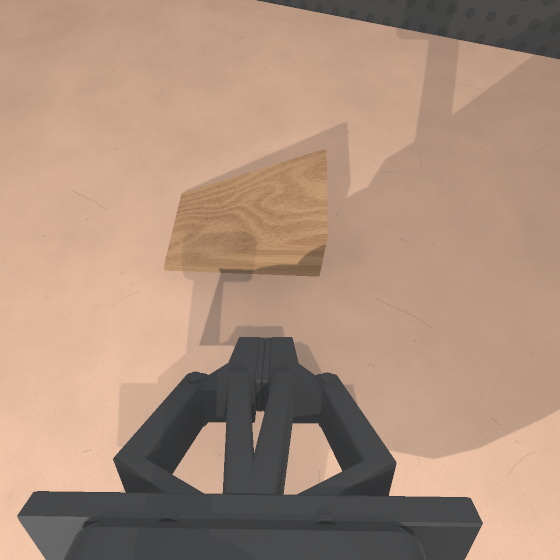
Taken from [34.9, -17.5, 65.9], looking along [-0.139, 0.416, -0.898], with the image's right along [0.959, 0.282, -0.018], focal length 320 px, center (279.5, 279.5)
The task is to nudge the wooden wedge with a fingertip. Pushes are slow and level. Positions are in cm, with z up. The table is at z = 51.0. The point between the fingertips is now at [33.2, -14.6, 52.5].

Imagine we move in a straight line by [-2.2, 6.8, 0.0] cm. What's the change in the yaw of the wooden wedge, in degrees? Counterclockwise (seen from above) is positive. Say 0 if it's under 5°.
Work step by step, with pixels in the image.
The push goes from [266, 351] to [264, 214].
In the image, it goes mostly up.
The center of mass is at [265, 220].
The push's line passes through the center of mass.
Pushing up, through the center of mass, slides it with almost no turn.
Answer: 0

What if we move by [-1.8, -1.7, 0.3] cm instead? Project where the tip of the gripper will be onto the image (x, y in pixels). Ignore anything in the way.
[210, 379]
